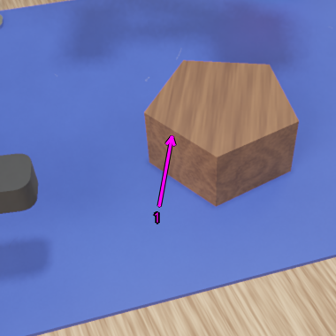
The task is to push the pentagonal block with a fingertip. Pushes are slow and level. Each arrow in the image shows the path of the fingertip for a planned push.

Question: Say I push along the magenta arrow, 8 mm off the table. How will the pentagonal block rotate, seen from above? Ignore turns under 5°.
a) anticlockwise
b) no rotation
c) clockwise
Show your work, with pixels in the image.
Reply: The push goes from (159, 205) to (171, 137).
In the image, it goes mostly up.
The center of mass is at (221, 126). Projected to the push's height, it's at (221, 141).
The push's line passes left of the center of mass.
Pushing up, left of the center of mass, turns it clockwise.
Answer: c
